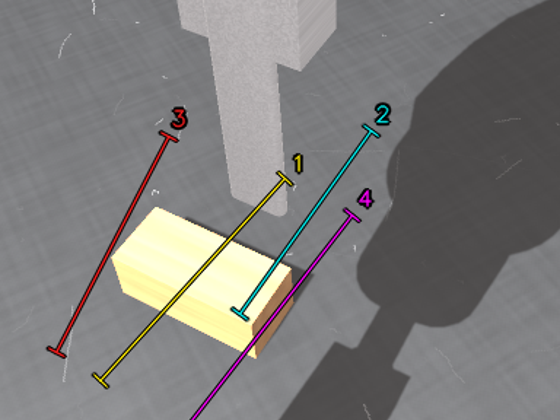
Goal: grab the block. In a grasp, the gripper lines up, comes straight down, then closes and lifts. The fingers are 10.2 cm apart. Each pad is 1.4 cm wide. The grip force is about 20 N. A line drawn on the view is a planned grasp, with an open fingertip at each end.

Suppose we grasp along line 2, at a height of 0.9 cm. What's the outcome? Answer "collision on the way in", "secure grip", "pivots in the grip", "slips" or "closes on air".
collision on the way in
